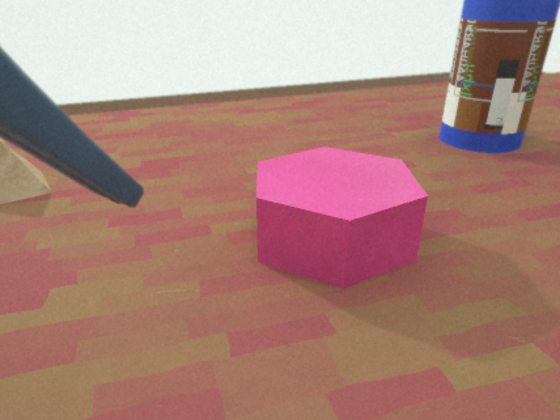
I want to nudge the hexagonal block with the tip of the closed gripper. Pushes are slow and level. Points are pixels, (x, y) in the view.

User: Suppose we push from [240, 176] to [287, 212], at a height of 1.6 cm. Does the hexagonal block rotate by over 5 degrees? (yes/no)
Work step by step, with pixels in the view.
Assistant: In the view, it goes mostly right.
The center of mass is at [332, 208].
The push's line passes below the center of mass.
Pushing right, below the center of mass, turns it counterclockwise.
Answer: yes
